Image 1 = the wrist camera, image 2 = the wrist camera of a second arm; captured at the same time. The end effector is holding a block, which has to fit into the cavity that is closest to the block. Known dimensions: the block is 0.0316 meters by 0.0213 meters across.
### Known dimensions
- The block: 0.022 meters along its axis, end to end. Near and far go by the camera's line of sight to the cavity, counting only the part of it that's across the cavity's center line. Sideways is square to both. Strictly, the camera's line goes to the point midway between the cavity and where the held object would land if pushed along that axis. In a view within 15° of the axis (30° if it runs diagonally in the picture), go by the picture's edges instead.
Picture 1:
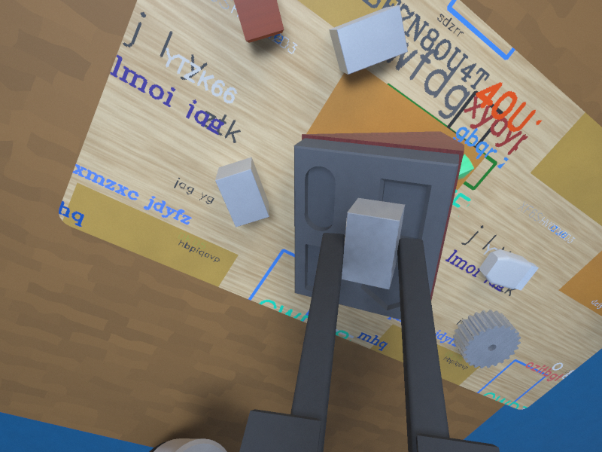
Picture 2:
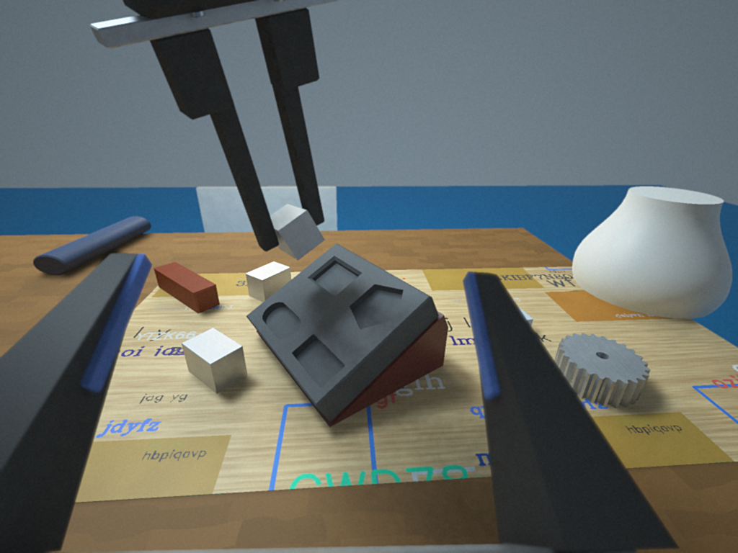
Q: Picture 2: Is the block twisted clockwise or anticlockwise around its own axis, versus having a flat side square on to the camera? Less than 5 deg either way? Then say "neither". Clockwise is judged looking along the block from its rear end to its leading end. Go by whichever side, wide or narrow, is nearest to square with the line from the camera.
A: anticlockwise

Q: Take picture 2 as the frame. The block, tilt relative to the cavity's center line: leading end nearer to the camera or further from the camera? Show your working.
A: If it were straight, the block would be seen about 60° from end-on
It's seen about 67° from end-on
Its rear end leans 67 - 60 = 7° further from the camera, so its leading end points nearer to the camera
So: nearer

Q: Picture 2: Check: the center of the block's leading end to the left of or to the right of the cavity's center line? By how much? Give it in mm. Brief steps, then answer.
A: Leading end at (301, 244), cavity at (333, 275)
Gap along the axis ≈ 33.1 mm
Pushed straight in, it lands at (323, 279)
Its miss has a component of 10.7 px to the left
Scale that way ≈ 1.43 px/mm
Offset = 10.7 / 1.43 = 7.5 mm
So: left, 7.5 mm

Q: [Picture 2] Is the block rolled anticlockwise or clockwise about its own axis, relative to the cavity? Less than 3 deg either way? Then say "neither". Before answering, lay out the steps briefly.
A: Across its leading end, its midline runs from (288, 254) to (314, 235)
Matched to the cavity, that would run from (288, 254) to (314, 235)
So it's rolled about 0°
So: neither
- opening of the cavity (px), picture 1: (400, 213)
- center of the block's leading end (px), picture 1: (377, 232)
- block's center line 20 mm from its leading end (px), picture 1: (369, 249)
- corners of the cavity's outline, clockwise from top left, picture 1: (383, 182), (427, 188), (417, 242), (377, 235)
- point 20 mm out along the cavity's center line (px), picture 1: (395, 229)
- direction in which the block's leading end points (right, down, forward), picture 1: [0.34, -0.34, 0.88]
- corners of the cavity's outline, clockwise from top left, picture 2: (310, 276), (333, 258), (358, 273), (333, 294)
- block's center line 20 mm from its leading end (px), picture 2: (285, 219)
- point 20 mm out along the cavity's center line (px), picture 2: (321, 254)
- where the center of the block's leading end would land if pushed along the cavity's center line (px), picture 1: (388, 205)
